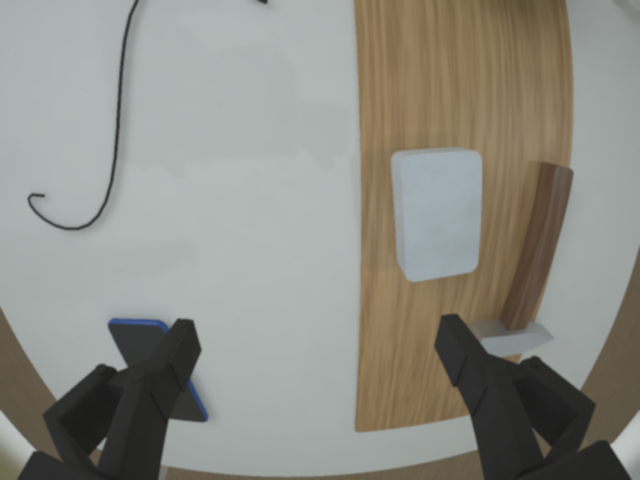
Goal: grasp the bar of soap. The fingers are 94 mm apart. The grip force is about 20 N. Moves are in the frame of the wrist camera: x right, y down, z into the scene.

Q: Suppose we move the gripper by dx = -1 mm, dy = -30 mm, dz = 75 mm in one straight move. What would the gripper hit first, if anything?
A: Nothing

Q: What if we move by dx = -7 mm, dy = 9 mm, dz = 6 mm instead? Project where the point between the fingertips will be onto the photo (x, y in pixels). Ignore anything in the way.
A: [300, 354]

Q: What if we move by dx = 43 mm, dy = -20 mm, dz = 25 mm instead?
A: [413, 276]

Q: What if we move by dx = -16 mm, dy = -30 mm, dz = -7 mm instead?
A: [271, 259]

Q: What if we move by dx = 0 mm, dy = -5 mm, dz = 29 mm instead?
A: [318, 309]

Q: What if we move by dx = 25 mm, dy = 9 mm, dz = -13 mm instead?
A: [388, 370]

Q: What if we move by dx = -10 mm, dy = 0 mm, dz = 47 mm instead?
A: [298, 309]

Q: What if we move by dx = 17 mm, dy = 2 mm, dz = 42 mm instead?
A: [351, 316]
